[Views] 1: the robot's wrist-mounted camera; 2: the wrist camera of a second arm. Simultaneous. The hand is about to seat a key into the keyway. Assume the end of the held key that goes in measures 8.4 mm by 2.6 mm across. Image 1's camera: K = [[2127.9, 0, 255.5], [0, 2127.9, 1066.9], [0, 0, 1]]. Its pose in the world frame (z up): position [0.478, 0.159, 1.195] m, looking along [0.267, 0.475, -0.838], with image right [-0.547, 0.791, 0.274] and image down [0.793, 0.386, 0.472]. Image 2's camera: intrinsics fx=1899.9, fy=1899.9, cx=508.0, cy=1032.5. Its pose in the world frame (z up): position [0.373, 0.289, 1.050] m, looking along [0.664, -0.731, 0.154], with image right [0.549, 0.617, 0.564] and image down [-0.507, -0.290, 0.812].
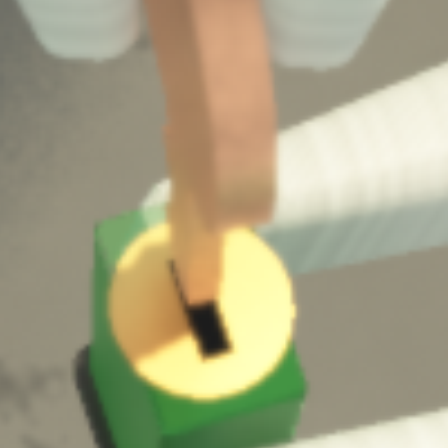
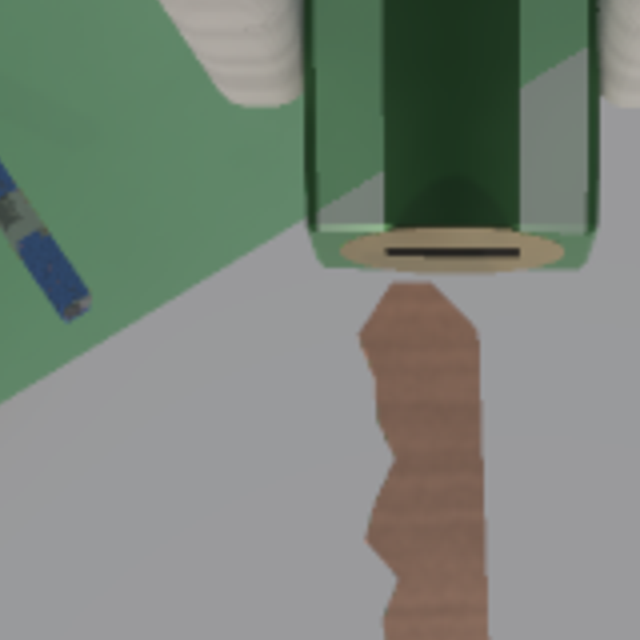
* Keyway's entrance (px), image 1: [201, 306]
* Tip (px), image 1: [191, 262]
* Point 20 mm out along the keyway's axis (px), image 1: [219, 184]
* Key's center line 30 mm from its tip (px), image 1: [195, 76]
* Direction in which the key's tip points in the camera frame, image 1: [-0.04, 0.01, 1.00]
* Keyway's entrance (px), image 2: [452, 251]
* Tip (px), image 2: [410, 284]
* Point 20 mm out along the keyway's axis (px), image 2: [454, 572]
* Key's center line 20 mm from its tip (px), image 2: [423, 603]
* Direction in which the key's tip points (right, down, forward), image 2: [-0.03, -0.97, -0.26]
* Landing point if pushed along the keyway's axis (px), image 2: [409, 251]
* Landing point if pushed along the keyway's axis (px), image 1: [190, 274]
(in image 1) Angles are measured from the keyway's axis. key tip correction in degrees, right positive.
-2
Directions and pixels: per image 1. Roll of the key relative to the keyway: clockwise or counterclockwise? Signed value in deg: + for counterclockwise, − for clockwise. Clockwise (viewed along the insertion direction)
-4
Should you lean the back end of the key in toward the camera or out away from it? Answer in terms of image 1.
away
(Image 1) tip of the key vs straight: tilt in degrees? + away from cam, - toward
+3°
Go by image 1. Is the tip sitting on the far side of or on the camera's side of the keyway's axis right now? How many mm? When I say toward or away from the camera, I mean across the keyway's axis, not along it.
Far side, 2.5 mm
